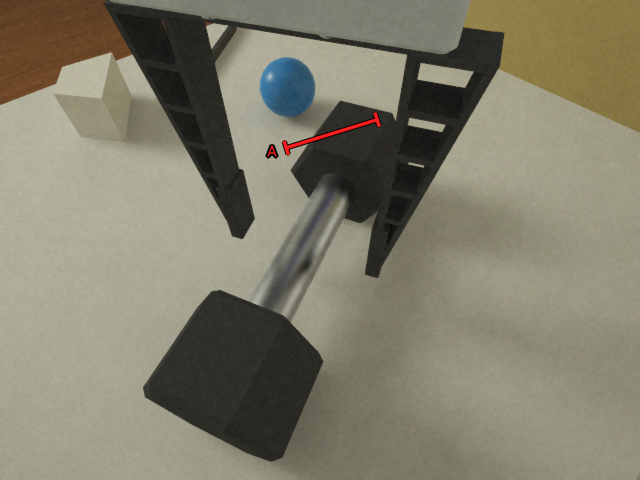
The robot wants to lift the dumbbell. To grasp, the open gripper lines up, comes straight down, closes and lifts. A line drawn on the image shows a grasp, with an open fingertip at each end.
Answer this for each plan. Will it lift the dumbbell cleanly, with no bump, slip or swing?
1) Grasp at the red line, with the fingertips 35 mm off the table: No.
